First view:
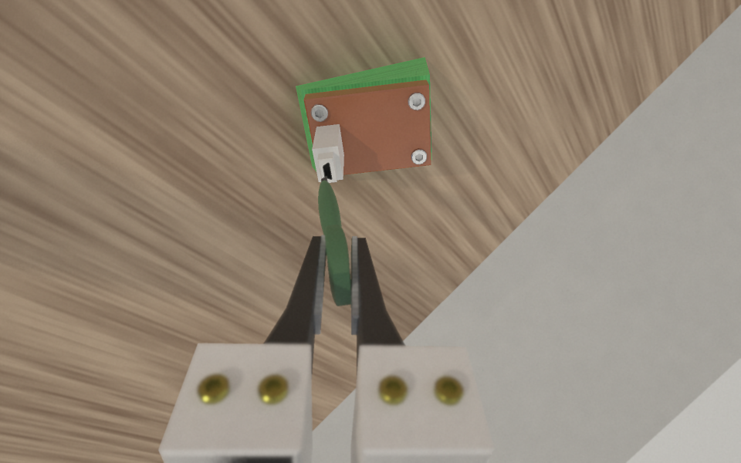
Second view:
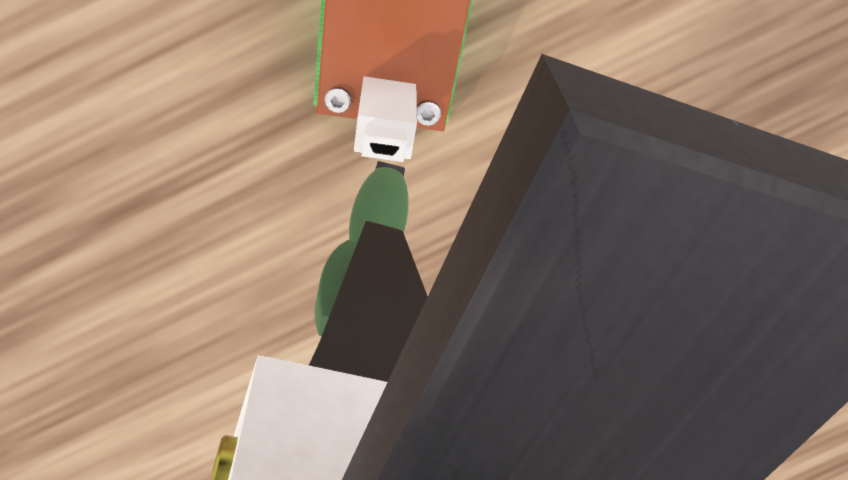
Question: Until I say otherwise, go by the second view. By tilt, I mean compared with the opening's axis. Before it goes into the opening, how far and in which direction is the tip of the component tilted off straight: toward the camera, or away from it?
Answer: 8° away from the camera
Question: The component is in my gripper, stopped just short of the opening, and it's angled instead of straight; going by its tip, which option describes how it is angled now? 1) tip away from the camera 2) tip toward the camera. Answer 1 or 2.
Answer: 1
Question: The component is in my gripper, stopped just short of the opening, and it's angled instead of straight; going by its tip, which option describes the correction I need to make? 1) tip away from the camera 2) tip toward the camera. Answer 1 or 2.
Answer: 2
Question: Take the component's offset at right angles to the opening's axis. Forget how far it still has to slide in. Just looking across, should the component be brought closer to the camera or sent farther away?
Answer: closer
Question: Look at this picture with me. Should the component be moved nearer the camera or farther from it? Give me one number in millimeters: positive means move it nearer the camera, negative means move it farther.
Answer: +1.2 mm
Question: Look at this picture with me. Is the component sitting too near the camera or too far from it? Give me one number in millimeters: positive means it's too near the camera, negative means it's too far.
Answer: -1.2 mm
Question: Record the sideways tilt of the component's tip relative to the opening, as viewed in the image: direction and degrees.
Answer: Right, 4°
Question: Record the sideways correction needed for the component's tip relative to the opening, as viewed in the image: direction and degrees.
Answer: Left, 4°
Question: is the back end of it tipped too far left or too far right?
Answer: left
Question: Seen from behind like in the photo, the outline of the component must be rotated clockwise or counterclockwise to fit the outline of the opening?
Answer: counterclockwise
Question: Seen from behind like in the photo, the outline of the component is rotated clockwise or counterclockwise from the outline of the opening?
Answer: clockwise
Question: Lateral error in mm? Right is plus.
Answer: 1.7 mm
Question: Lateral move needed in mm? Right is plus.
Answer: -1.7 mm
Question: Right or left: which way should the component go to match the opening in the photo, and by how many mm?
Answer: Left, 1.7 mm
